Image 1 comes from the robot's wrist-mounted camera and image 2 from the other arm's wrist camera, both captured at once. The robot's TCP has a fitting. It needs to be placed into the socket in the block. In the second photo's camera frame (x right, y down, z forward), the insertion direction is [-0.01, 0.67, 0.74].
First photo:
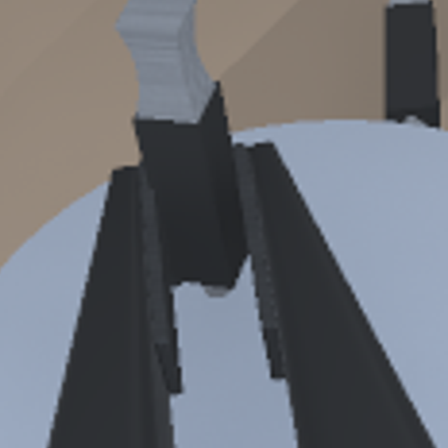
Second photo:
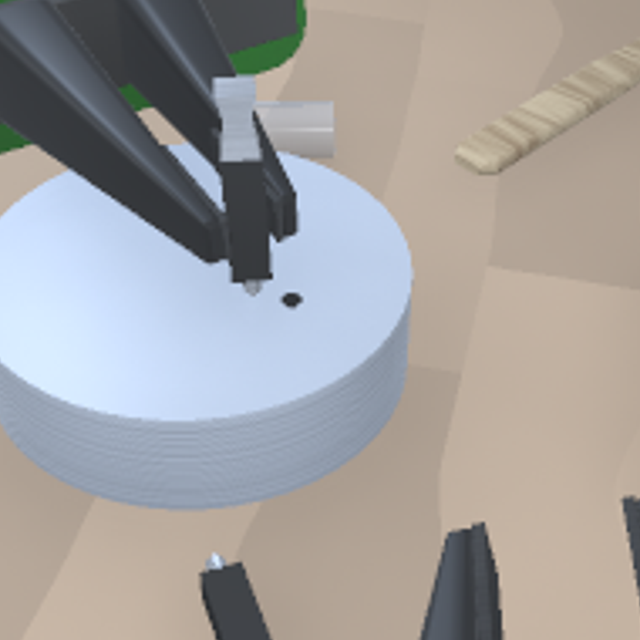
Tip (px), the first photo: [218, 287]
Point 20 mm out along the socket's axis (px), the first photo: [137, 163]
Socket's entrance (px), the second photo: [291, 299]
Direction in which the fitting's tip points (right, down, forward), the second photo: [0.03, 0.67, 0.74]
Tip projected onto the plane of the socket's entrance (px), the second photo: [253, 294]
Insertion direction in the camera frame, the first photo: [0.29, 0.73, 0.62]
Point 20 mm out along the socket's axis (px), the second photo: [289, 214]
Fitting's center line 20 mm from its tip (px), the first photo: [192, 172]
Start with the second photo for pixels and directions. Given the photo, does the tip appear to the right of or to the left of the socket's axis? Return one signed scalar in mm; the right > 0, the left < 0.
-7.5
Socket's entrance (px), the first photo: [170, 276]
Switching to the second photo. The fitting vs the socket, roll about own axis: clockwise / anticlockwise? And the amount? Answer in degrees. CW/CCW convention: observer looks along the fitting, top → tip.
Hard to tell from this view: somewhere between 6.0° clockwise and 29.0° anticlockwise. I'd look again from closer, or from another side.
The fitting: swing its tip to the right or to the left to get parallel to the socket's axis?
Left
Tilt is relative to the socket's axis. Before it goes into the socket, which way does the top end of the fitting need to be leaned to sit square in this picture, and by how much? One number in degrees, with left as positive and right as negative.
-2.0°
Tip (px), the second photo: [252, 288]
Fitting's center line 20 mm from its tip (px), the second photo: [245, 202]
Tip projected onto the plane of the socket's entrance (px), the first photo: [220, 296]
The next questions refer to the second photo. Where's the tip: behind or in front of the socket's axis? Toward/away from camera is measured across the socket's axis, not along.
Behind
